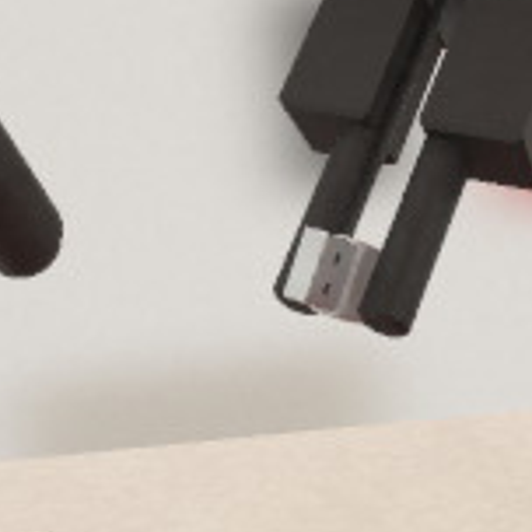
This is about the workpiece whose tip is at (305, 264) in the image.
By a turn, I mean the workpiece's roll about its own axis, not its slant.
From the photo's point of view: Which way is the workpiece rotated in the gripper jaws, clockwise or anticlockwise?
clockwise
